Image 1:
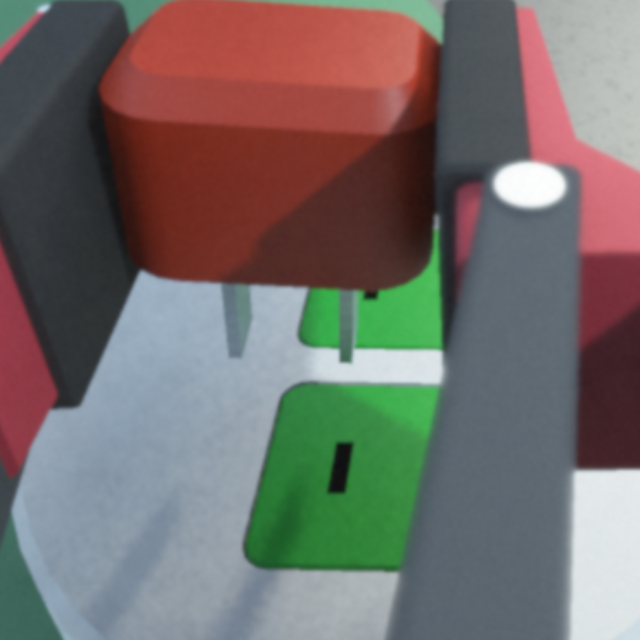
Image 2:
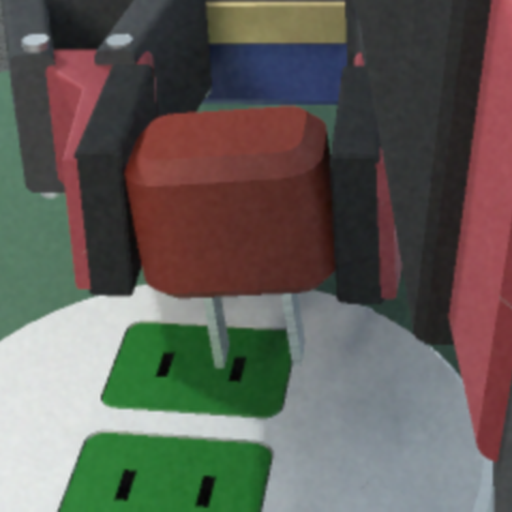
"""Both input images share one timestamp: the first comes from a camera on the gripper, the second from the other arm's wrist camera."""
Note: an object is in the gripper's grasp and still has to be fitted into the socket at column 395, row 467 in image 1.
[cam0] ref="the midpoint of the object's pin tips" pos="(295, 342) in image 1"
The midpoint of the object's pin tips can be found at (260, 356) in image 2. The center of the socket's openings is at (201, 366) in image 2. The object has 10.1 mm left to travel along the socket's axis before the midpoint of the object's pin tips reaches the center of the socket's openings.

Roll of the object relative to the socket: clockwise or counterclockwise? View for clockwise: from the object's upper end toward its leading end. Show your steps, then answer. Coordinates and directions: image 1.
Across its leading end, its midline runs from (234, 339) to (355, 345)
Matched to the socket, that would run from (235, 337) to (354, 347)
So it's rolled about 2° counterclockwise
So: counterclockwise
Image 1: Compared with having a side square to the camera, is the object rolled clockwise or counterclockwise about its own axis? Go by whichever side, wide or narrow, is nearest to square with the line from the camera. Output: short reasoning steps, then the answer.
Across its leading end, its midline runs from (234, 339) to (355, 345)
Square to the camera, that would run from (233, 348) to (355, 337)
So it's rolled about 11° clockwise
So: clockwise
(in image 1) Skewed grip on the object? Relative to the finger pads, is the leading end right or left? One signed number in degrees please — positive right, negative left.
-5
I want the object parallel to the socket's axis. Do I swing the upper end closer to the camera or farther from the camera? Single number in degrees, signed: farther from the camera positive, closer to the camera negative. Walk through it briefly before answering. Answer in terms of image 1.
If it were straight, the object would be seen about 44° from end-on
It's seen about 42° from end-on
Its upper end leans 44 - 42 = 2° closer to the camera, so its leading end points farther from the camera
So: +2
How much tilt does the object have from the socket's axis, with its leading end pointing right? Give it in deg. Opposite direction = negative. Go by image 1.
-5
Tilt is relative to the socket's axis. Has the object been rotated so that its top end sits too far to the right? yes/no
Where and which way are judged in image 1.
yes
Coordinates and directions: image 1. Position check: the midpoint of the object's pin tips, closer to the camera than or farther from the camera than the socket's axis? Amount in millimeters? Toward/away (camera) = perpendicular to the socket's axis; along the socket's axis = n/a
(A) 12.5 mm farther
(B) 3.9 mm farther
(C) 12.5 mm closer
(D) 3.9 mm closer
A
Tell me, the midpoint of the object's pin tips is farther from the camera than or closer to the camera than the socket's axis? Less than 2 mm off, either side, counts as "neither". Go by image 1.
farther
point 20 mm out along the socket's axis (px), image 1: (384, 348)
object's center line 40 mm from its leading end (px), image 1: (282, 49)
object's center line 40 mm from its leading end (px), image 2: (224, 138)
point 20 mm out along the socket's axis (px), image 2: (193, 266)
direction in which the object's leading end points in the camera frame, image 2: [0.16, 0.94, 0.30]
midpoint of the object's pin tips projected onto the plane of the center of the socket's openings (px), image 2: (264, 407)
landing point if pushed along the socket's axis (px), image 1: (304, 398)
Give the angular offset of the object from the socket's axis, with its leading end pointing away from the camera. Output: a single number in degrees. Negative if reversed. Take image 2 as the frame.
-1
